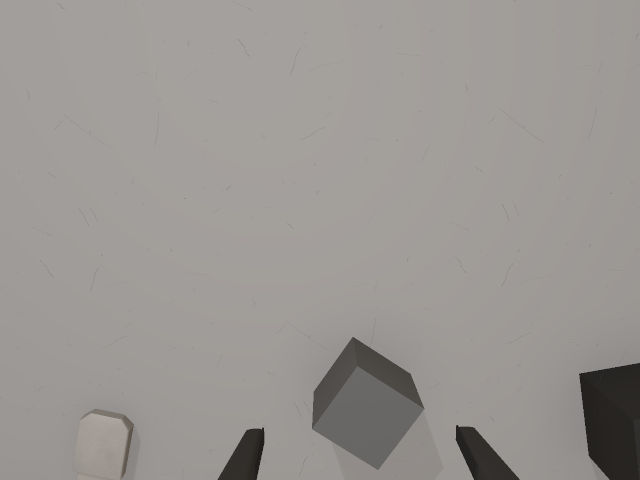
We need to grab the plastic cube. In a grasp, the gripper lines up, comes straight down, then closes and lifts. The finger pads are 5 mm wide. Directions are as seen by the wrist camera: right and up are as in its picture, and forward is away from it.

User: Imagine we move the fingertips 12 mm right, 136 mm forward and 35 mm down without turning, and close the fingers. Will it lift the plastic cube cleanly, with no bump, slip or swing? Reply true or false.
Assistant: true

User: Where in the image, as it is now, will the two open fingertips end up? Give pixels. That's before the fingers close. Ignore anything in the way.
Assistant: [309, 403] and [412, 401]

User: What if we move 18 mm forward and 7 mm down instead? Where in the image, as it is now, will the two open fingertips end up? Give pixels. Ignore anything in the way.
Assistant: [270, 435] and [442, 433]

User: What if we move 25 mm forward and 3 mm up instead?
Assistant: [271, 400] and [437, 398]
